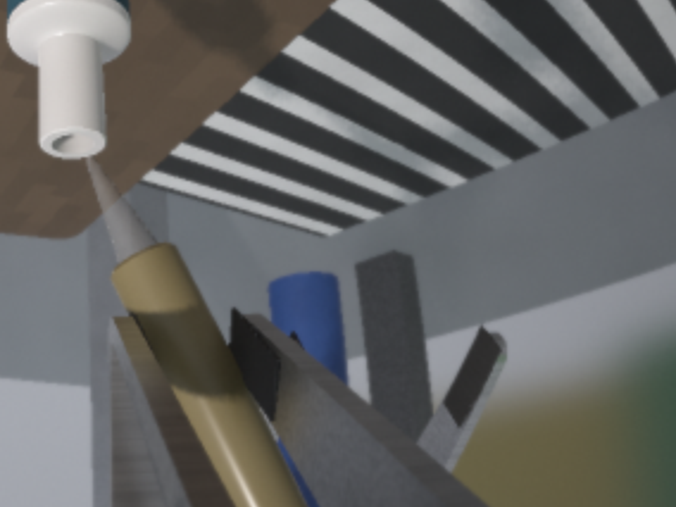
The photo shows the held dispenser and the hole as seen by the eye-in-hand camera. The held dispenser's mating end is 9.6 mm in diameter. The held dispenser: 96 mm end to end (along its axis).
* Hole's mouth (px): (73, 144)
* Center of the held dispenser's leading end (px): (89, 158)
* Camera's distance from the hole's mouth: 18.5 cm
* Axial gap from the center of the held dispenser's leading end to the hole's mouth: 8.5 mm
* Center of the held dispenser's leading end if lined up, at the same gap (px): (74, 178)
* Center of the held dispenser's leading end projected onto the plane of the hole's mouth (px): (87, 123)
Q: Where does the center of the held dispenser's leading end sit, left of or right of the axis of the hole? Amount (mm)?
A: Right, 3.5 mm
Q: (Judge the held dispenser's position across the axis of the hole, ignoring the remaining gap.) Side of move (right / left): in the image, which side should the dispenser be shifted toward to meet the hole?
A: Left
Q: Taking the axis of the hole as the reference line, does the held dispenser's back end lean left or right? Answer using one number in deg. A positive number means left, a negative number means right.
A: -24
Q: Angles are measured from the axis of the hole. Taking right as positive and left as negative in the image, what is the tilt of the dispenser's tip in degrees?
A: -24°
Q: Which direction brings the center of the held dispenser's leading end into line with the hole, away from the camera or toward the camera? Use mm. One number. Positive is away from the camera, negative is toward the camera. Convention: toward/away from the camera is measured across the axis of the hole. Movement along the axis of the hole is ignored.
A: 10.3
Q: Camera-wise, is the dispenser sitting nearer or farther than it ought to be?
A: nearer
